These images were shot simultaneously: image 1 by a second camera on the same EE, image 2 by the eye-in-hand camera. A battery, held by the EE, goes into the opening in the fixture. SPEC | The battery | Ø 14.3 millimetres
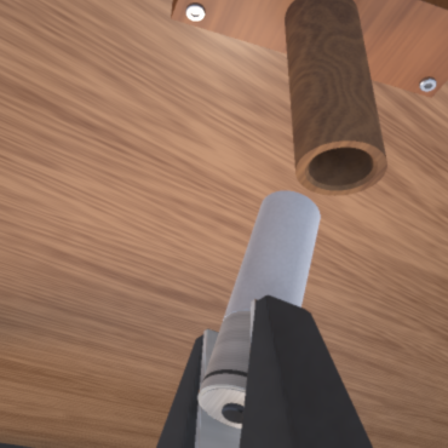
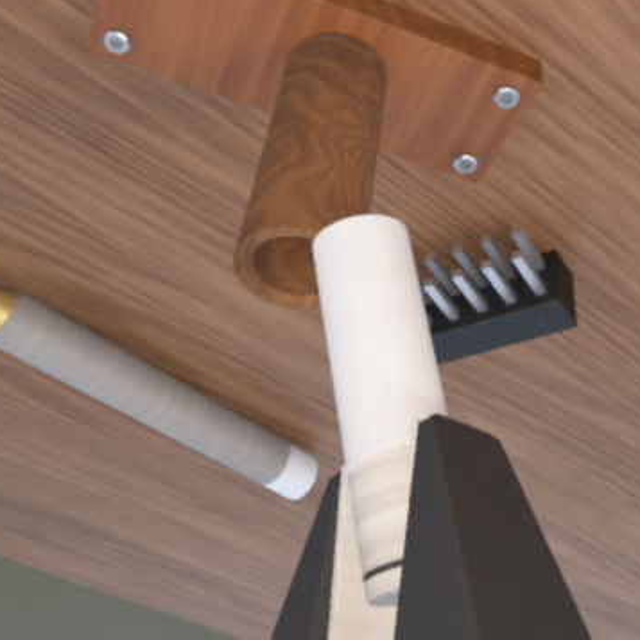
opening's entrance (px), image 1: (341, 170)
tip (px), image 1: (290, 212)
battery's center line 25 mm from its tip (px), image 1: (267, 295)
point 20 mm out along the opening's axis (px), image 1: (351, 248)
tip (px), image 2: (360, 238)
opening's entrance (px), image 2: (297, 270)
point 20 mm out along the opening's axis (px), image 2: (276, 374)
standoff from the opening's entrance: 3.4 mm
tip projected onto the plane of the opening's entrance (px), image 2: (362, 222)
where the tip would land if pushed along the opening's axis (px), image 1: (289, 200)
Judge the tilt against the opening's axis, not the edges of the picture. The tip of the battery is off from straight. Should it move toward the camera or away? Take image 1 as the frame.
toward
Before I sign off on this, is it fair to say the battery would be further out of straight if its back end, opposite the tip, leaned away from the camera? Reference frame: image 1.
No
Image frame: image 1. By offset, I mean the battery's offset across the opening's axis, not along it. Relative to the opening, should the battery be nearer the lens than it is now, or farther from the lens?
Nearer
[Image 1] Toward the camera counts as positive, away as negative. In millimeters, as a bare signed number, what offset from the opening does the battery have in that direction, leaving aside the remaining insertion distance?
-10.4
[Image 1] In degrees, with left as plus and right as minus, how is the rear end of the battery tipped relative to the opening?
+13°
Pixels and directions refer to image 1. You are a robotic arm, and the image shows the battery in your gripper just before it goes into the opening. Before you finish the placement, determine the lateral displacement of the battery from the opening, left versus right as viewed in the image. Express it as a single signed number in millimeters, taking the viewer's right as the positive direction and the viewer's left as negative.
-12.6 mm
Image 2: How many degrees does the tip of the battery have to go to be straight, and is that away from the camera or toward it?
10°, away from the camera
